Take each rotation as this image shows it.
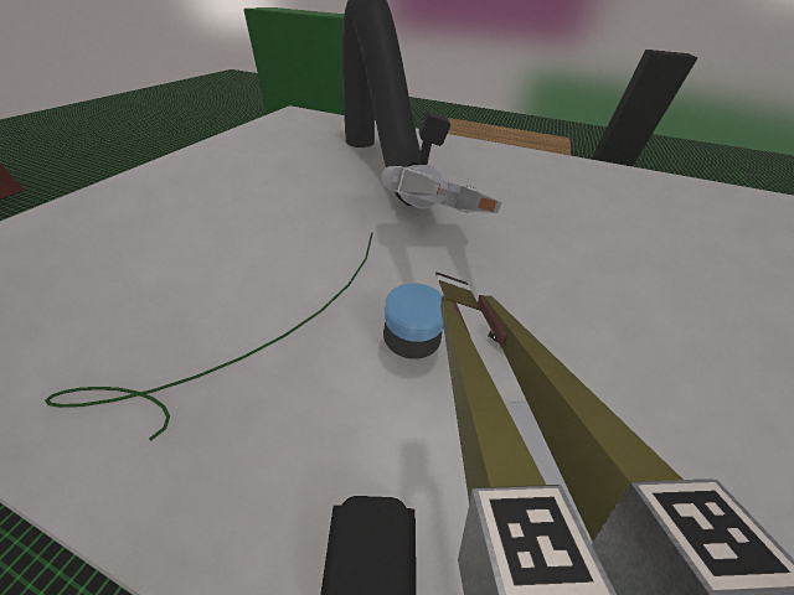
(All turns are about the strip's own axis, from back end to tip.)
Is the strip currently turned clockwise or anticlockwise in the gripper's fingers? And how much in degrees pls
21.2° clockwise

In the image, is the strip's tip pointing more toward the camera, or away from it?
Away
